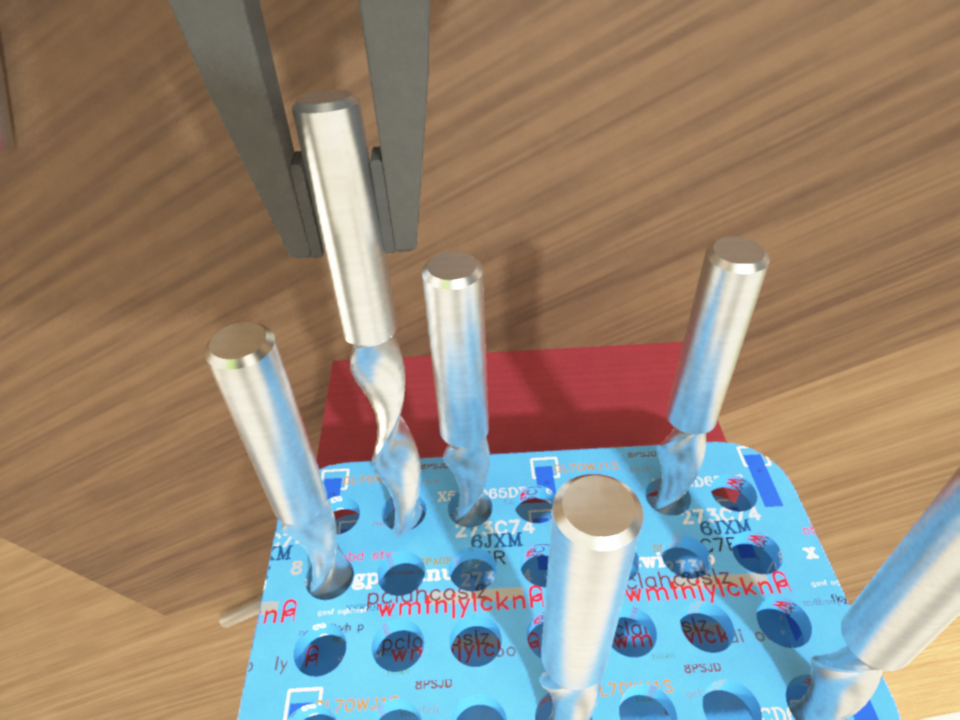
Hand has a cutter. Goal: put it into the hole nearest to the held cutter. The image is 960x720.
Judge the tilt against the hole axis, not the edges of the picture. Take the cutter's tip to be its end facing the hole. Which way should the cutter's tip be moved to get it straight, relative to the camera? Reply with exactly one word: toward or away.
away
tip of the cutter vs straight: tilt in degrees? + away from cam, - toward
-9°
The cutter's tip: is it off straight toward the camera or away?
Toward, by 9°.
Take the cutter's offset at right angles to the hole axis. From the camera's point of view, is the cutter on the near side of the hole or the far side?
The near side.
